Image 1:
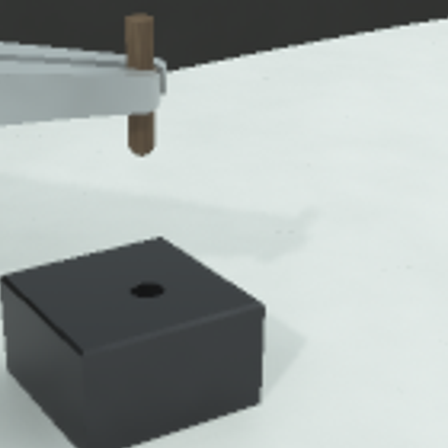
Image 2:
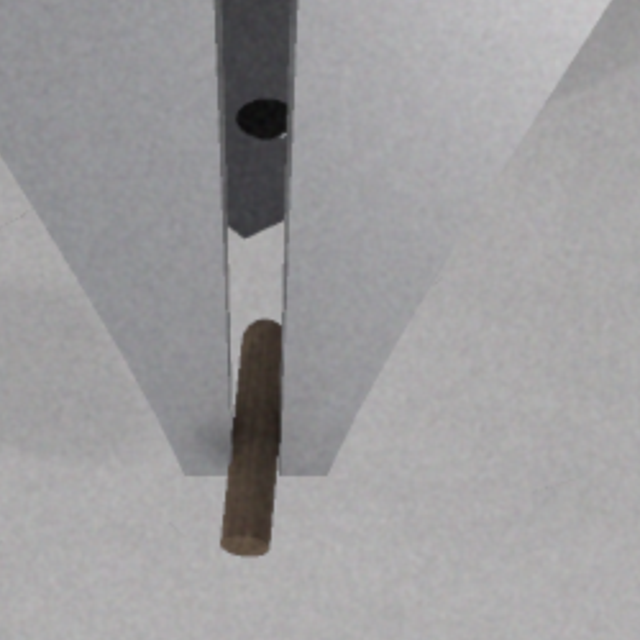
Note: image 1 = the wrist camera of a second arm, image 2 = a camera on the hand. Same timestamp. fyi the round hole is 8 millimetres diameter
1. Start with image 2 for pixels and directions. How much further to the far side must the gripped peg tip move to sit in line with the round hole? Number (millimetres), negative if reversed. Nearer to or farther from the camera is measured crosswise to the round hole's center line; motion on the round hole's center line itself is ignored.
0
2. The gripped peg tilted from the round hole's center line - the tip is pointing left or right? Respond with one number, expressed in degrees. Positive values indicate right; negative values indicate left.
5
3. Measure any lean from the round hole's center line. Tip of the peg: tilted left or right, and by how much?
Right by 5°
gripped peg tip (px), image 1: (141, 154)
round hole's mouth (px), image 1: (146, 290)
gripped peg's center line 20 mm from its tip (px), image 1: (140, 69)
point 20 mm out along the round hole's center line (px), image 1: (145, 210)
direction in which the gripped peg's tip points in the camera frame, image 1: [0.03, 0.83, 0.56]
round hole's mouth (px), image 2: (266, 119)
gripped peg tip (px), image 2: (267, 322)
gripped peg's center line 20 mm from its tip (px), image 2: (253, 461)
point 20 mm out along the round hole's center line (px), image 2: (266, 239)
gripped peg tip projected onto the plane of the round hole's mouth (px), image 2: (266, 117)
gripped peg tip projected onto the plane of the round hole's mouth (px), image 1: (144, 289)
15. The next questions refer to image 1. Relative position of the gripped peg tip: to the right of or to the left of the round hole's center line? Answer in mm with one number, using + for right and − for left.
0
